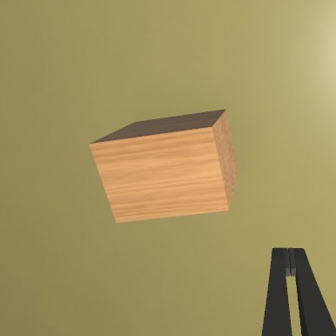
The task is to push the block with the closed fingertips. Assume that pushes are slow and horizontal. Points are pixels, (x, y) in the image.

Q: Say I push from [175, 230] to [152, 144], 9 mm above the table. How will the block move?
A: It slides, and turns clockwise by about 45° (seen from above).
